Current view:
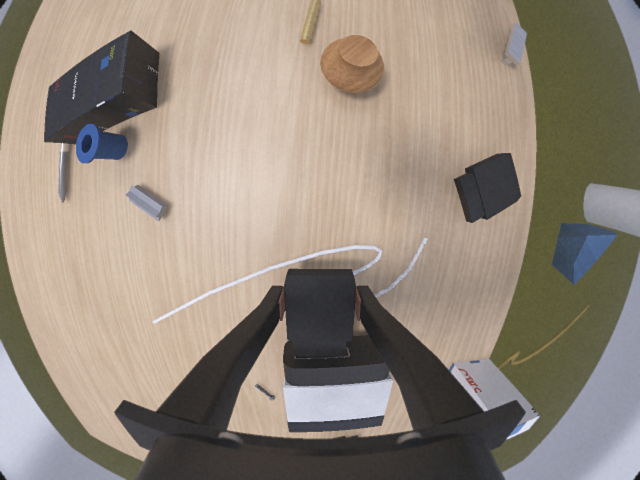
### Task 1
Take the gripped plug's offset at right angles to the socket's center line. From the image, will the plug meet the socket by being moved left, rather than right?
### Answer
No
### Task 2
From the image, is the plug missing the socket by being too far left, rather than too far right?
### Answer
Yes
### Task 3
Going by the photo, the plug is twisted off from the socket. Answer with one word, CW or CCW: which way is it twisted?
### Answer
CW
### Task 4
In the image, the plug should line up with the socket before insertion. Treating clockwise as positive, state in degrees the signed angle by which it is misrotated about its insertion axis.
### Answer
+3°
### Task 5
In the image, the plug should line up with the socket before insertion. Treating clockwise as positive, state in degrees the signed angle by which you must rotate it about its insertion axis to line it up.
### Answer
-3°
